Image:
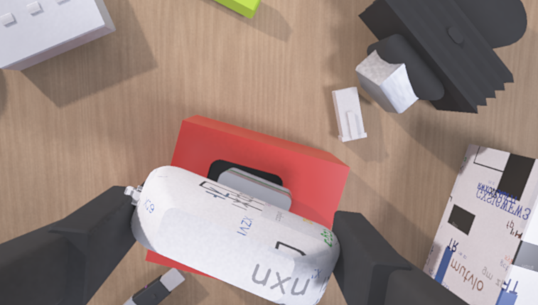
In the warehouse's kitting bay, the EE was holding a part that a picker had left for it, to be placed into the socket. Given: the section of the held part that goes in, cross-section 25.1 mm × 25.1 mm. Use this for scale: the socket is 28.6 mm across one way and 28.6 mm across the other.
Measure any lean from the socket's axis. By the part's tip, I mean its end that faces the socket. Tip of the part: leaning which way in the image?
Right

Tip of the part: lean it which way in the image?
Left

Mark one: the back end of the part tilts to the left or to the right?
left

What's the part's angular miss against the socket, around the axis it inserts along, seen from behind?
5 degrees clockwise

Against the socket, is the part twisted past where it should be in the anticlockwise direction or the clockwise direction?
clockwise

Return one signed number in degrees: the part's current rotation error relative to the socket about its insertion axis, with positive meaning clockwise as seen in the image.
5

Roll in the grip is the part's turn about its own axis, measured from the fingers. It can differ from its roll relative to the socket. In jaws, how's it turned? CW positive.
+14°

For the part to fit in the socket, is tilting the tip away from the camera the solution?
No

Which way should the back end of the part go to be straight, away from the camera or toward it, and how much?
Away from the camera, 5 degrees.

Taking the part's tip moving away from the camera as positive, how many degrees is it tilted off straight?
5°

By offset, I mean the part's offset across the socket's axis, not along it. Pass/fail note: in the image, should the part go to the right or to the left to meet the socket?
To the left

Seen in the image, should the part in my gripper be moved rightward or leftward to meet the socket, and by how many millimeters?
Leftward, 4.1 mm

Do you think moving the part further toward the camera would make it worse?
No

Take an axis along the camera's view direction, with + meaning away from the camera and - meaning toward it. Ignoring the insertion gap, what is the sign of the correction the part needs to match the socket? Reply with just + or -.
-
